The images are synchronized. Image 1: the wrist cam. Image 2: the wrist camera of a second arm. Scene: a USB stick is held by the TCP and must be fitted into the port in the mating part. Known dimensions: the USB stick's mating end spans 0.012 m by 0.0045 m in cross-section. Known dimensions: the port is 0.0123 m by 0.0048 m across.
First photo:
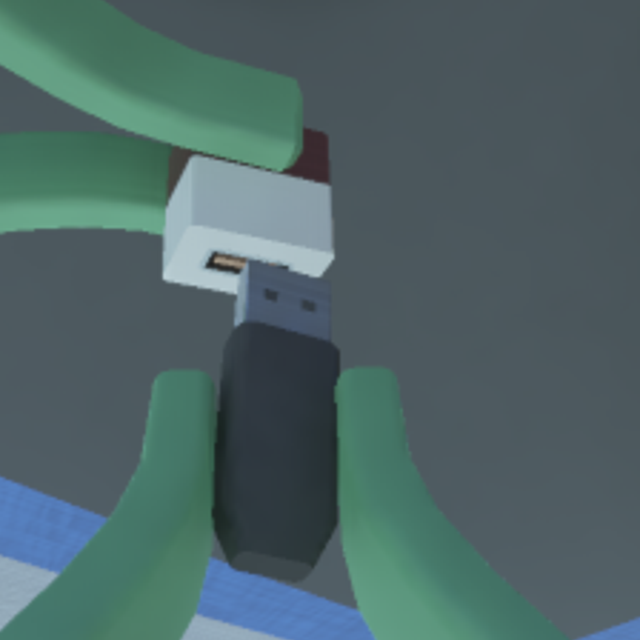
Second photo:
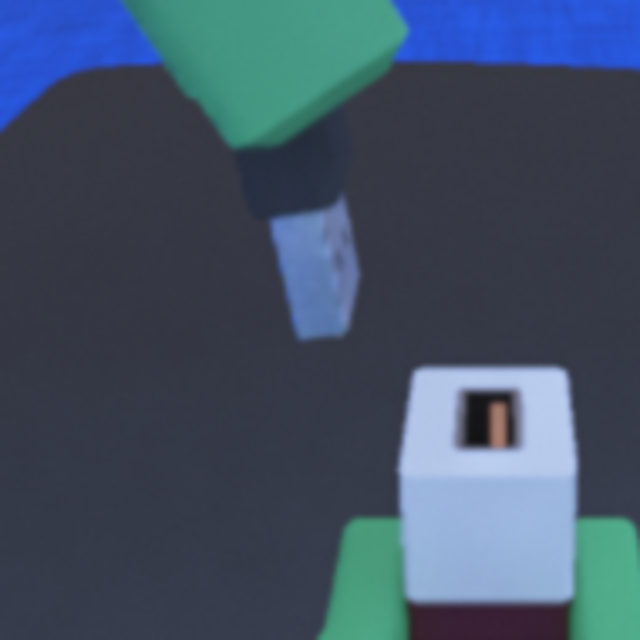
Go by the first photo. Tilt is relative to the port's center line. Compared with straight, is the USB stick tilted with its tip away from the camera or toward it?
It's tilted with its tip away from the camera.
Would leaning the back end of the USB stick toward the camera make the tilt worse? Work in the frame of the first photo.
Yes
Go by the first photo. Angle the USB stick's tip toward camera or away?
toward
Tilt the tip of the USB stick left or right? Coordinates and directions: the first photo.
Left
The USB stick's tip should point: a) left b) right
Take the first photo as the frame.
a
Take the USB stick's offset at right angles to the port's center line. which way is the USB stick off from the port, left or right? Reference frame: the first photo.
right
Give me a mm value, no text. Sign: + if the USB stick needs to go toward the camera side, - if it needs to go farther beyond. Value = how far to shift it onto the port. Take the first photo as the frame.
-13.4
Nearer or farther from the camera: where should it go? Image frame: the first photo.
farther
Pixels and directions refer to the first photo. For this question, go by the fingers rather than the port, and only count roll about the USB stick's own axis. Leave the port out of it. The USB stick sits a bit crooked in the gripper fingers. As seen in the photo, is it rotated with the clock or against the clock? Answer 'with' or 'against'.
with
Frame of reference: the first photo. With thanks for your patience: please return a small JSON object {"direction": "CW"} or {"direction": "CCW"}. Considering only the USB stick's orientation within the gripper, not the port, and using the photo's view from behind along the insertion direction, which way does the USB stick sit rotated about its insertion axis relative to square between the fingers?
{"direction": "CW"}
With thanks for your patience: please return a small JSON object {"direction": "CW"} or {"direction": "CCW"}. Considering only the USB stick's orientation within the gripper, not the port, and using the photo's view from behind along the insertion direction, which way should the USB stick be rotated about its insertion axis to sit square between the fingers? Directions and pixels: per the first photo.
{"direction": "CCW"}
